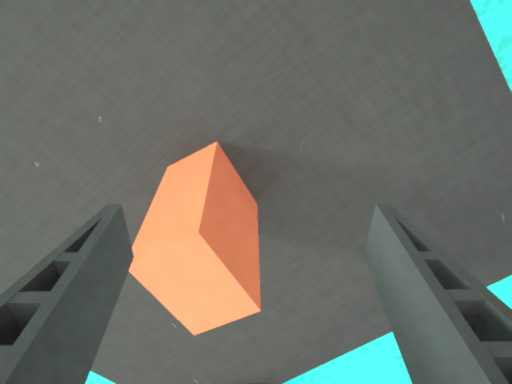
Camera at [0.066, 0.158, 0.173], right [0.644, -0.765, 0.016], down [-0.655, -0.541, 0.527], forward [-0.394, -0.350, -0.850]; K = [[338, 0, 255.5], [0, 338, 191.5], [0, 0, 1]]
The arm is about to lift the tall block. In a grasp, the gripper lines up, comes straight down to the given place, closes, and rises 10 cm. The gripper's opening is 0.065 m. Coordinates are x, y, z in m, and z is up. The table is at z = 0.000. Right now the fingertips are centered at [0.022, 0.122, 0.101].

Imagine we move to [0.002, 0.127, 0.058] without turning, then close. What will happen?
It slips out as the fingers close.
